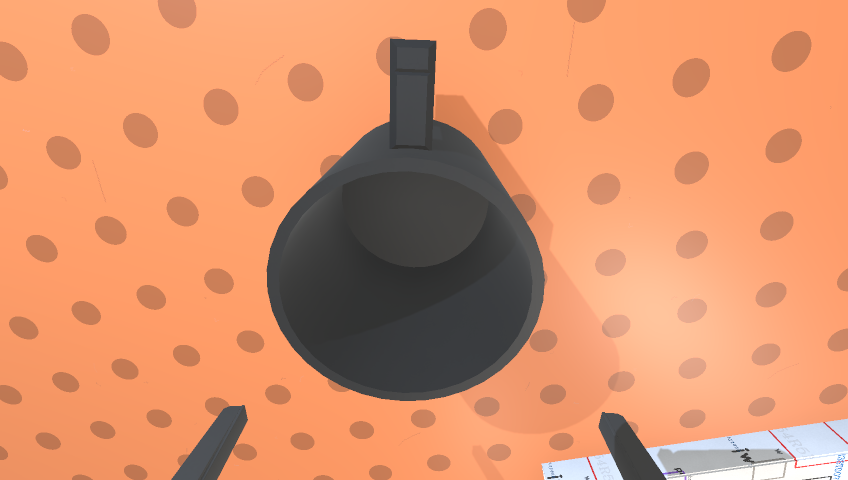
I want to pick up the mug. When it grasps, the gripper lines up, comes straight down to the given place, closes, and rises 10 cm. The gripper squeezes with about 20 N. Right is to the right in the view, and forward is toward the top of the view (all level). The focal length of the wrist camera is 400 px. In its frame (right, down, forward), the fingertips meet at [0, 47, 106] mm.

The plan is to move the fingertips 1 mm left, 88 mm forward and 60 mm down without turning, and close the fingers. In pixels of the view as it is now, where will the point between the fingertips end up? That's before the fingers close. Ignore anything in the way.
[420, 60]

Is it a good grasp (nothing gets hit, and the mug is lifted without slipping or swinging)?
Yes.
